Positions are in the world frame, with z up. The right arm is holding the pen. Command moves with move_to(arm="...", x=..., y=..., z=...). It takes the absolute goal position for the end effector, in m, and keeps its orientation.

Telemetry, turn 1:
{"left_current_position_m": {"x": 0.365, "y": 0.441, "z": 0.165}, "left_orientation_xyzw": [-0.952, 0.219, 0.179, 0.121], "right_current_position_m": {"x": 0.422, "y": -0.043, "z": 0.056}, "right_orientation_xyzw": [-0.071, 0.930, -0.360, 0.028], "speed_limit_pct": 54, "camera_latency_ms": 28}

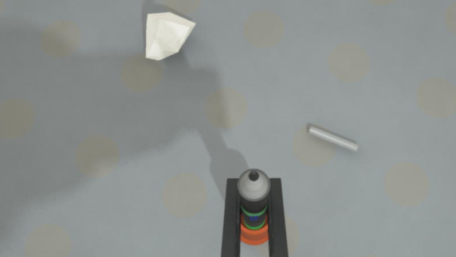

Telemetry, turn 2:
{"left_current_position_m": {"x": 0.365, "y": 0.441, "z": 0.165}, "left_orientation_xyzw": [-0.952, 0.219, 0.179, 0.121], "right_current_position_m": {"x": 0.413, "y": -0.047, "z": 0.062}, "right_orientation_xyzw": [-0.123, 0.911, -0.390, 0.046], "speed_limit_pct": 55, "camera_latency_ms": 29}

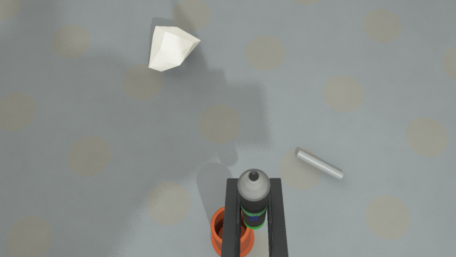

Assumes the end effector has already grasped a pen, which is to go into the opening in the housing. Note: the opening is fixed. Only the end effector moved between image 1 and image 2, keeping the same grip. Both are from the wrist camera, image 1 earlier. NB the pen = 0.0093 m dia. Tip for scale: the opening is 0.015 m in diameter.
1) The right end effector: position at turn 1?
{"x": 0.422, "y": -0.043, "z": 0.056}
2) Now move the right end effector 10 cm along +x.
move_to(arm="right", x=0.513, y=-0.047, z=0.062)
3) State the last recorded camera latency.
29 ms
